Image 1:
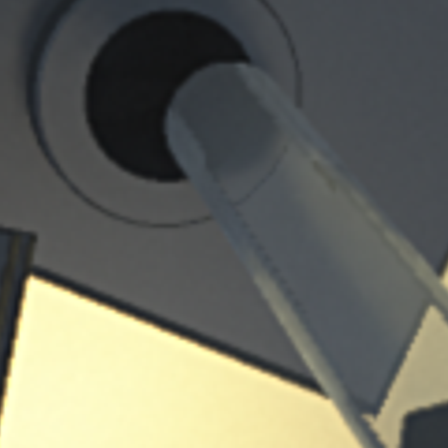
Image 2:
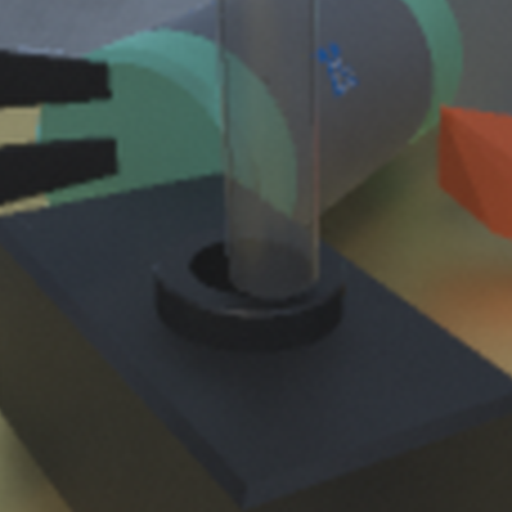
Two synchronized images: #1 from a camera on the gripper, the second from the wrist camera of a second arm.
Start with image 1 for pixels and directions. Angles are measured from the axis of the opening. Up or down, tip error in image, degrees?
Up 6°

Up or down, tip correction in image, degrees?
Down 6°

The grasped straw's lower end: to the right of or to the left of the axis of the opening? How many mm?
right, 5 mm

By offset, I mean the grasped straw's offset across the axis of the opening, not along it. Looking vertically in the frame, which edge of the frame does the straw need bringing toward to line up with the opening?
The top edge

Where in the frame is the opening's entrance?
(171, 96)

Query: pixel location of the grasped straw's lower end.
(228, 122)

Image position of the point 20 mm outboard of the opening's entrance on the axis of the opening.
(221, 139)

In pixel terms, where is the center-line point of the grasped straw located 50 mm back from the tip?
(380, 330)

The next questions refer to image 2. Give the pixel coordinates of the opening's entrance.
(251, 266)

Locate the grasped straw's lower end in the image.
(274, 273)

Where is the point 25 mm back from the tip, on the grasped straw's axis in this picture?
(268, 79)

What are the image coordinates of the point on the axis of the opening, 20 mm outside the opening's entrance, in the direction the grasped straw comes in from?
(257, 112)

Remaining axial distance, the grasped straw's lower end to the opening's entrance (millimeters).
1 mm

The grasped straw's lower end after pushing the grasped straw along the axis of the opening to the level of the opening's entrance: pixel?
(273, 284)

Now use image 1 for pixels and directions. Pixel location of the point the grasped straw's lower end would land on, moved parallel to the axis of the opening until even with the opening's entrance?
(224, 119)
